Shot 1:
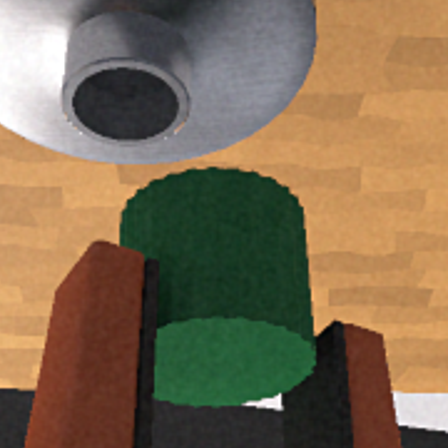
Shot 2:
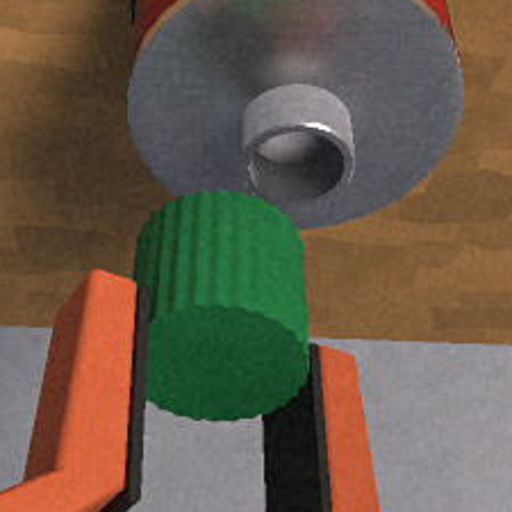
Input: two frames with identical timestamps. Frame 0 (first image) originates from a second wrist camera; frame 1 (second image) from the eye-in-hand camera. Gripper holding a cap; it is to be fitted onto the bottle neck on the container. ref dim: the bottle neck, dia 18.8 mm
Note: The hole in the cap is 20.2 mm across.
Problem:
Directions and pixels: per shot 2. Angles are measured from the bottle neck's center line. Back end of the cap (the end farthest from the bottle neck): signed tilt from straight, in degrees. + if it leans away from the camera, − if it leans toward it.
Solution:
-3°
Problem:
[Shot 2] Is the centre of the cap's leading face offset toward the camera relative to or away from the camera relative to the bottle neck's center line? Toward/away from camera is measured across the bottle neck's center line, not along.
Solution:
Toward
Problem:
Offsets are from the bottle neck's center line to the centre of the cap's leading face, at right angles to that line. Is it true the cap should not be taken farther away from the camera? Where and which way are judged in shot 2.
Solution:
No
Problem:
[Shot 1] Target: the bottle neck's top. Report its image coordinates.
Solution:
[125, 105]
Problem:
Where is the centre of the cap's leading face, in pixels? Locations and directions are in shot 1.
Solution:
[212, 221]
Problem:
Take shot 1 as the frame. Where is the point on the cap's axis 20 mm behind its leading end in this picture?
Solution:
[216, 353]
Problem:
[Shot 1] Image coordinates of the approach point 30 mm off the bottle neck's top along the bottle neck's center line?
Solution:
[116, 276]
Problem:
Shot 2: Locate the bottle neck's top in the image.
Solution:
[297, 167]
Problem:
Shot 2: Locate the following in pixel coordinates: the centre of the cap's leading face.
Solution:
[219, 253]
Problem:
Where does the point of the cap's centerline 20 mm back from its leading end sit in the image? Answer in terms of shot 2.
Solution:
[216, 357]
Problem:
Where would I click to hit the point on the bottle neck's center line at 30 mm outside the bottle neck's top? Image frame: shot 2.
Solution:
[306, 312]
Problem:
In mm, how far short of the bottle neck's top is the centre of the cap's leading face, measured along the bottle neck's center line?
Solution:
20.1 mm
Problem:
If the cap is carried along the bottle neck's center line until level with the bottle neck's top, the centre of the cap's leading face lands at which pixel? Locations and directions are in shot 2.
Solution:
[220, 160]
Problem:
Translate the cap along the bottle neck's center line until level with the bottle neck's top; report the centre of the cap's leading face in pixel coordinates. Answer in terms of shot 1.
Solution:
[211, 112]
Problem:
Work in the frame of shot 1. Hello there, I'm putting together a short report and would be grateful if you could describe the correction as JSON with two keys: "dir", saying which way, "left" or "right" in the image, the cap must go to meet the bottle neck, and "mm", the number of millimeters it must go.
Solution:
{"dir": "left", "mm": 12.5}
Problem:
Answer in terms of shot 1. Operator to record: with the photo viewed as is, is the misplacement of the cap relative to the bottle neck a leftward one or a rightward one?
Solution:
Rightward
